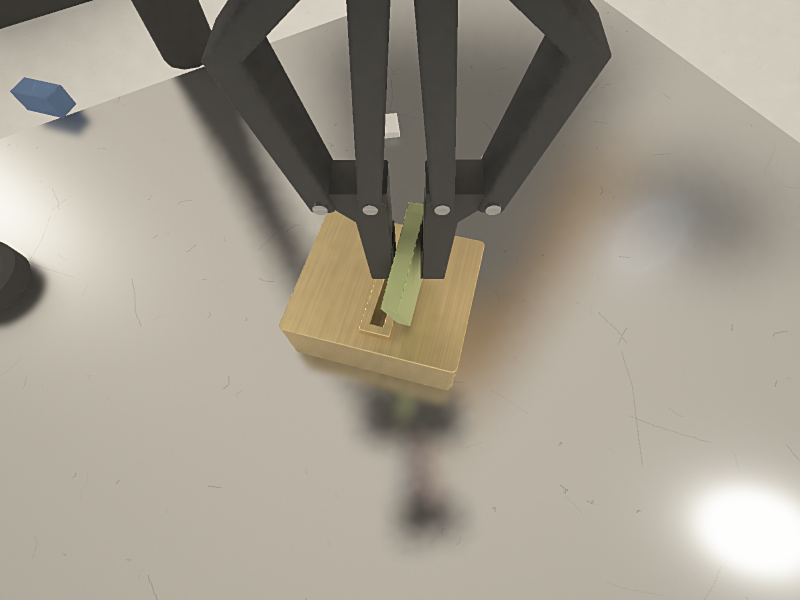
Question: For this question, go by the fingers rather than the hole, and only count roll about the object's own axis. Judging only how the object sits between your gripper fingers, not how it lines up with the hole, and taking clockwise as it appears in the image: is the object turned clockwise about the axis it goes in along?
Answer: Yes
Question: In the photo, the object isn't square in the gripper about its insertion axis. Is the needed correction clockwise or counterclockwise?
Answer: Counterclockwise
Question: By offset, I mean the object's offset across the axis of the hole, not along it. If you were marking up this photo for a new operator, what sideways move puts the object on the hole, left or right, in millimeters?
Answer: Left, 13.9 mm
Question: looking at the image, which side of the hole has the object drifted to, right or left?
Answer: right
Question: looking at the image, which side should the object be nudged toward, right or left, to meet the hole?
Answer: left
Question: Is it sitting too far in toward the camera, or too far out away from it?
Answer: Too far in toward the camera
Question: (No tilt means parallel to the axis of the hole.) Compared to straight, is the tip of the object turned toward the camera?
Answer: No
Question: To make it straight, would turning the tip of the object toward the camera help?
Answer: Yes
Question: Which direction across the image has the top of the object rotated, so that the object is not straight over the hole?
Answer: Left
